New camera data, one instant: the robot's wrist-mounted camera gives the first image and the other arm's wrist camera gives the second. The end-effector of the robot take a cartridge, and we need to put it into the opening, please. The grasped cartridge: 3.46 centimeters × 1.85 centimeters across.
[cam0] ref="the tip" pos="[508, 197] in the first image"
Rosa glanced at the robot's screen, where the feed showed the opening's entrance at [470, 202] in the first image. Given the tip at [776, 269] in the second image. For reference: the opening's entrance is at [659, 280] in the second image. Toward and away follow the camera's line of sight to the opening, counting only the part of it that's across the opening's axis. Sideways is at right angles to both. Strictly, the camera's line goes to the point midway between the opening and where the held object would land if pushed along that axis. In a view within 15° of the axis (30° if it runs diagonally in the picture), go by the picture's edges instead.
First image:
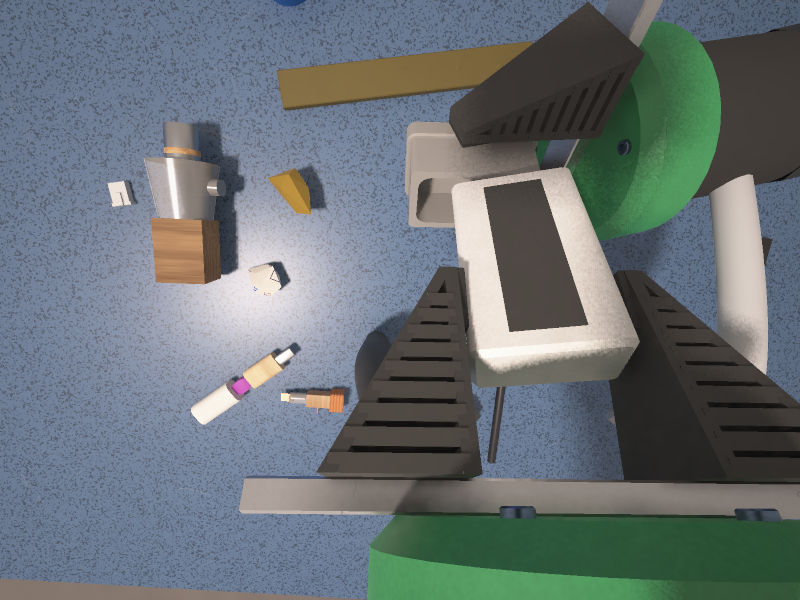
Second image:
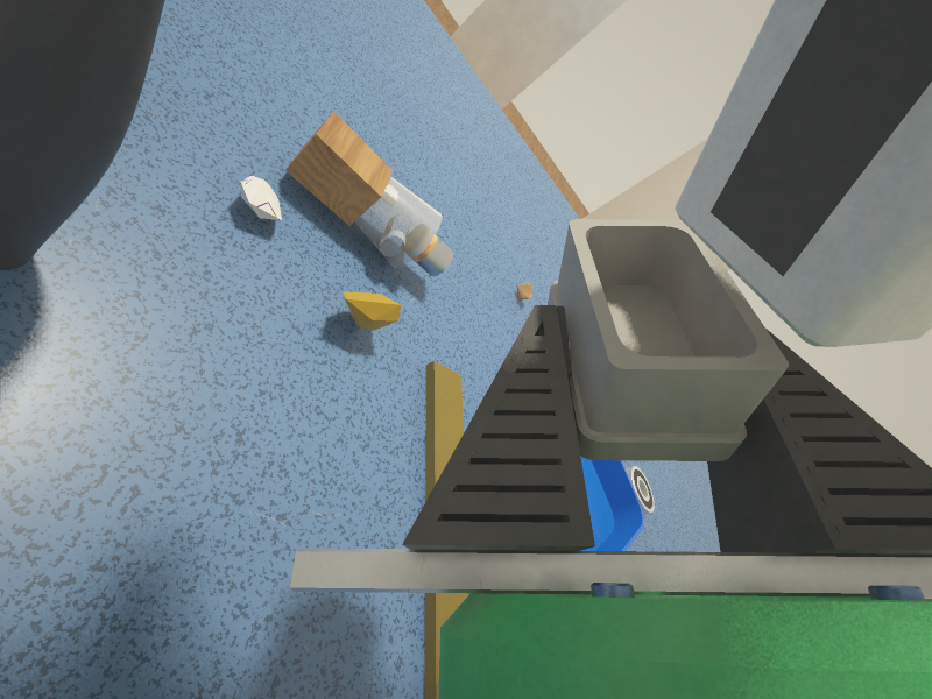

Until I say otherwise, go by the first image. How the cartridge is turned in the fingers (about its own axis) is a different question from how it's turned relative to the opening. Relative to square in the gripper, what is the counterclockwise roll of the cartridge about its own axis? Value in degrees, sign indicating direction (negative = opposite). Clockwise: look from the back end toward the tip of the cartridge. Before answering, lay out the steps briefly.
Across its tip, its midline runs from [457, 204] to [561, 189]
Square in the fingers, that would run from [457, 196] to [558, 198]
So it's rolled about 13° counterclockwise
=> +13

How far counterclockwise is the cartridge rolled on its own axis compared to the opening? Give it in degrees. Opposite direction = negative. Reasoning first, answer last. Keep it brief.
Across its tip, its midline runs from [457, 204] to [561, 189]
Matched to the opening, that would run from [457, 195] to [558, 198]
So it's rolled about 13° counterclockwise
=> +13

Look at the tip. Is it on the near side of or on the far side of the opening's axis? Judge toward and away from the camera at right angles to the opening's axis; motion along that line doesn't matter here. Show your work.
The first image: tip at [508, 197], opening at [470, 202]
The second image: tip at [776, 269], opening at [659, 280]
Let g be the gap along the axis, d the offset away from the first image's camera, and s the offset to the right in the first image
s ≈ 12.3 mm
In the first image it looks 0.2 mm out along the axis: 0.72 g + 0.69 d - 0.04 s = 0.2
In the second image it looks 6.4 mm out along the axis: 0.83 g - 0.4 d - 0.38 s = 6.4
Solving: g = 9.2 mm, d = -8.6 mm
=> near side

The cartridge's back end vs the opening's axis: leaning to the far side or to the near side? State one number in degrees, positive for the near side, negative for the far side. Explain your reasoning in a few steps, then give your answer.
Tip at [508, 197]
50 mm back along its center line: [540, 333]
If it were straight, that would be at [534, 343]
The difference has a component of 8.5 px to the near side
At about 1.64 px/mm, that's 8.5 / 1.64 = 5.2 mm
Its back end leans asin(5.2 / 50) = 6° that way, so its tip points to the far side
=> +6
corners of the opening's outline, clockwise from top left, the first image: [419, 177], [533, 180], [514, 224], [415, 222]
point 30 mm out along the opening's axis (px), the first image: [478, 273]
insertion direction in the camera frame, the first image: [0.01, -0.87, 0.50]
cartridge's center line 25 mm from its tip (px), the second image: [911, 84]
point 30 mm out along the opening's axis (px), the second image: [731, 97]
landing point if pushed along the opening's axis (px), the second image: [748, 314]
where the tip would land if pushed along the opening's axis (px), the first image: [504, 176]

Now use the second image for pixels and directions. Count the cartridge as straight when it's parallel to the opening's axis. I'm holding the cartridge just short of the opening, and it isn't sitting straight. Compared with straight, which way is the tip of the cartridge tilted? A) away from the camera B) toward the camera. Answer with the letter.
B

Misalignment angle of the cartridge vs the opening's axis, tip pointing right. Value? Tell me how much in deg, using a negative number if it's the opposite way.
-5

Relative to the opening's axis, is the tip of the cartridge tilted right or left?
left
